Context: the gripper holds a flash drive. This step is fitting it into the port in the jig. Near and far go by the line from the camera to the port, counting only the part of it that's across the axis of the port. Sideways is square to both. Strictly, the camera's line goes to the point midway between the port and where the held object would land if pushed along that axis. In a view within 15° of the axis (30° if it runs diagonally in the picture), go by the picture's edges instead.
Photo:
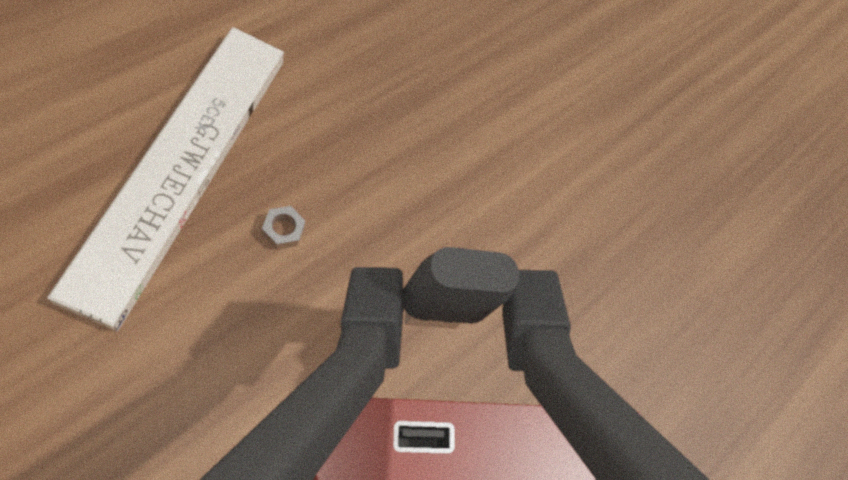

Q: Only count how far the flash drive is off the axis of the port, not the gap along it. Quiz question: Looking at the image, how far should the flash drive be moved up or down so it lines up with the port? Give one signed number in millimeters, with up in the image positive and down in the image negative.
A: -22 mm

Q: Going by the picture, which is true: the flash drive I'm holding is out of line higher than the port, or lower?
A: higher

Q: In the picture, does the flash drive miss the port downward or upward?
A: It misses upward in the picture.

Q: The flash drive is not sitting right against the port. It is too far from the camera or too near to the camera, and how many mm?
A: Too far from the camera, by 12 mm.

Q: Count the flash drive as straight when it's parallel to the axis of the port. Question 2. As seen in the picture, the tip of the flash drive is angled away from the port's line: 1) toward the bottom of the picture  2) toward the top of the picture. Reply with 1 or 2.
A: 1
